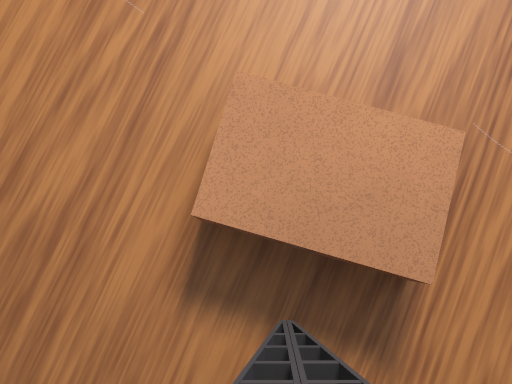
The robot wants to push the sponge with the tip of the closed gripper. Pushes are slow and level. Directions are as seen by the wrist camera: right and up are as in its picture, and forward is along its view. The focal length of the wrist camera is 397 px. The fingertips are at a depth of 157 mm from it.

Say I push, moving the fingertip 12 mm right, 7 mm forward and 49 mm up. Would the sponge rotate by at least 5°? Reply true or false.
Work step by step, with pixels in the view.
The push goes from (286, 335) to (314, 210).
In the view, it goes mostly up.
The center of mass is at (324, 179).
The push's line passes through the center of mass.
Pushing up, through the center of mass, slides it with almost no turn.
Answer: false

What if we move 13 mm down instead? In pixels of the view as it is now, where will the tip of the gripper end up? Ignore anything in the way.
(286, 368)

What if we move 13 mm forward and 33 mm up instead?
(284, 248)

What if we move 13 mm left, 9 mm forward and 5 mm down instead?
(253, 341)

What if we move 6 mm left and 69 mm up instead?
(272, 161)

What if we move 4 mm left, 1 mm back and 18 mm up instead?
(276, 292)
